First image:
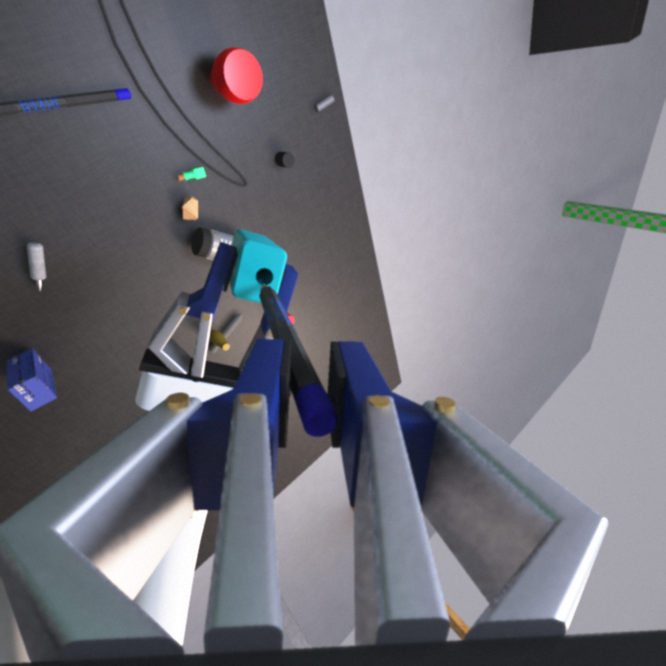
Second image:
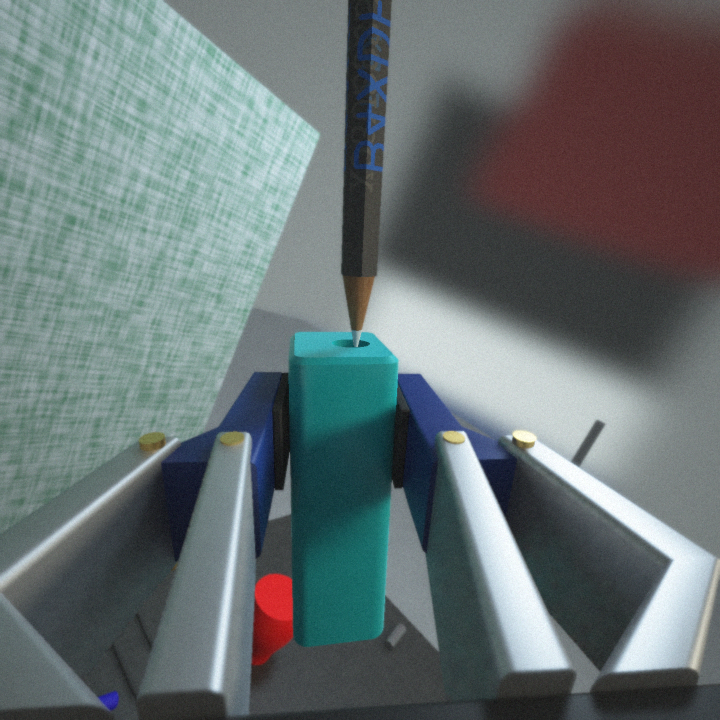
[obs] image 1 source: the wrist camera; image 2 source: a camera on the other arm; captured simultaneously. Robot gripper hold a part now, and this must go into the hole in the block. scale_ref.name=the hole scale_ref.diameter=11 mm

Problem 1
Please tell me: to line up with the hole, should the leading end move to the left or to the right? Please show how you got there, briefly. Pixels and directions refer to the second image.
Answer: Leading end at (355, 346), hole at (350, 343)
Gap along the axis ≈ 0.2 mm
Pushed straight in, it lands at (355, 347)
Its miss has a component of 5.0 px to the right
Scale that way ≈ 3.55 px/mm
Offset = 5.0 / 3.55 = 1.4 mm
Final answer: Left

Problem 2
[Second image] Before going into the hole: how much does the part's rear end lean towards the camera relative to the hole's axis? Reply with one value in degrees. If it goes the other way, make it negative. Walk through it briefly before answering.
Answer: If it were straight, the part would be seen about 77° from end-on
It's seen about 74° from end-on
Its rear end leans 77 - 74 = 3° nearer to the camera, so its leading end points further from the camera
Final answer: 3

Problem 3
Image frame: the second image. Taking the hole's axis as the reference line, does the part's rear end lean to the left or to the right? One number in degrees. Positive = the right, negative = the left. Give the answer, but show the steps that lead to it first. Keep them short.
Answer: Leading end at (355, 346)
50 mm back along its center line: (363, 143)
If it were straight, that would be at (361, 146)
The difference has a component of 2.1 px to the right
At about 4.17 px/mm, that's 2.1 / 4.17 = 0.5 mm
Its rear end leans asin(0.5 / 50) = 1° that way, so its leading end points to the left
Final answer: 1

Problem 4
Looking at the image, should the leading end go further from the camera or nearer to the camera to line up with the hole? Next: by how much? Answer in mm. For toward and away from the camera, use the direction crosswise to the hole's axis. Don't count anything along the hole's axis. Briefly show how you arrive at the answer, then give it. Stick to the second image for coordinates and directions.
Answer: The second image: leading end at (355, 346), hole at (350, 343)
The first image: leading end at (263, 284), hole at (264, 276)
Let g be the gap along the axis, d the offset away from the second image's camera, and s the offset to the right in the second image
s ≈ 1.4 mm
In the second image it looks -0.9 mm out along the axis: 0.98 g + 0.21 d = -0.9
In the first image it looks -3.2 mm across the axis (right is positive): 0.81 d + 0.59 s = -3.2
Solving: g = 0.1 mm, d = -5.0 mm
Final answer: Further, 5.0 mm
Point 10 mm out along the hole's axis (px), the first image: (266, 280)
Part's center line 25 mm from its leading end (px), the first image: (268, 296)
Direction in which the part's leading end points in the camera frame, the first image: [-0.28, -0.38, 0.88]
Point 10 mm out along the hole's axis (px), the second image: (351, 308)
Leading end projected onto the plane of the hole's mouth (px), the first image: (263, 284)

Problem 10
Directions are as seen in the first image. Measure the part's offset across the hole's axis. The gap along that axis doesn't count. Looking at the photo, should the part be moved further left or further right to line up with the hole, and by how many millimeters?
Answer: Further right, 0.9 mm

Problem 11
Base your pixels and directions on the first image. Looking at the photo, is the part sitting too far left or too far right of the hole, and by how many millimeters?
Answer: Too far left, 0.9 mm
